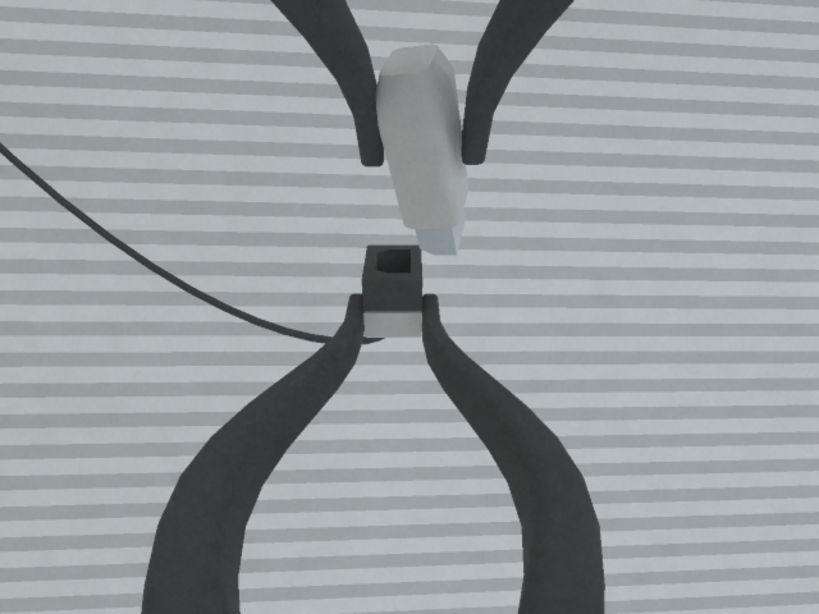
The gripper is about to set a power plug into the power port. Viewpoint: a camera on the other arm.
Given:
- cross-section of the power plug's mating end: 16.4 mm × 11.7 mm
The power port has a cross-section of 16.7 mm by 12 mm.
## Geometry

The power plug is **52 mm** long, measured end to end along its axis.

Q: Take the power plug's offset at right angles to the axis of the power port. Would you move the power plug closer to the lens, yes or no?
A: No
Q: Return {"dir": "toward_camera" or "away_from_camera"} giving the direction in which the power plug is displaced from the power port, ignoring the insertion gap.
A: {"dir": "toward_camera"}
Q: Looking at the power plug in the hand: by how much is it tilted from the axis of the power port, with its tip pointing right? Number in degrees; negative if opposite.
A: 11
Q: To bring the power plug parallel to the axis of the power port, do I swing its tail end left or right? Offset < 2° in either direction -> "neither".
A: right
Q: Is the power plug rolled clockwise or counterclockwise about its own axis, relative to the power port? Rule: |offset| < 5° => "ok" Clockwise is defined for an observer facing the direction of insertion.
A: clockwise
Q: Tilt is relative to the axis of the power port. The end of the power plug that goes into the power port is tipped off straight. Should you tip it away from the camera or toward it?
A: toward
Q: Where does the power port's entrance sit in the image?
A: [393, 260]
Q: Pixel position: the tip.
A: [442, 236]
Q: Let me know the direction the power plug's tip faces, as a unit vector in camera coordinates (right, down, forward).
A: [0.19, 0.65, 0.73]
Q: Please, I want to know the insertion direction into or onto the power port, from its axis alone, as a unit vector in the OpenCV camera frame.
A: [0.00, 0.83, 0.56]
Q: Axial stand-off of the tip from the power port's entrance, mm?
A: 13.7 mm
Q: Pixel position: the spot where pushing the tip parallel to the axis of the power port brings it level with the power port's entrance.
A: [440, 276]
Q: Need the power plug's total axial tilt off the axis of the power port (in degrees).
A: 18°
